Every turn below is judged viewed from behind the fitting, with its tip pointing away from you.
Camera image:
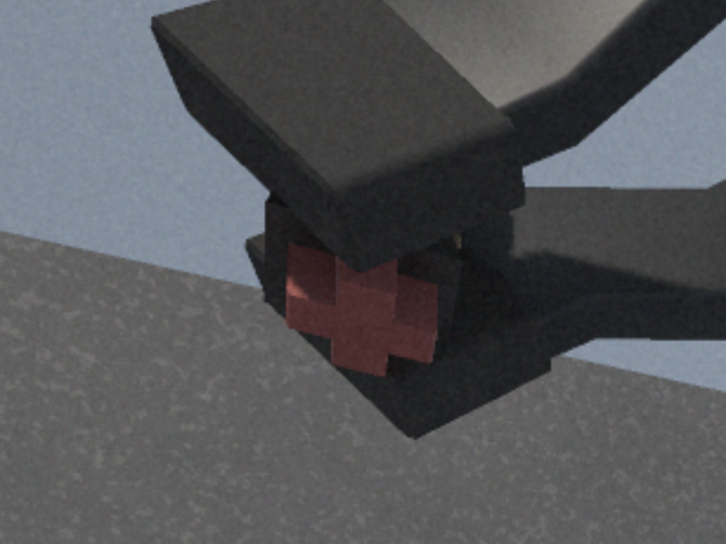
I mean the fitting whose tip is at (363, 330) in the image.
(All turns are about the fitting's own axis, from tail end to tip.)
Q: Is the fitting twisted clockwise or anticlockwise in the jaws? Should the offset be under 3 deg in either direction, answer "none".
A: anticlockwise
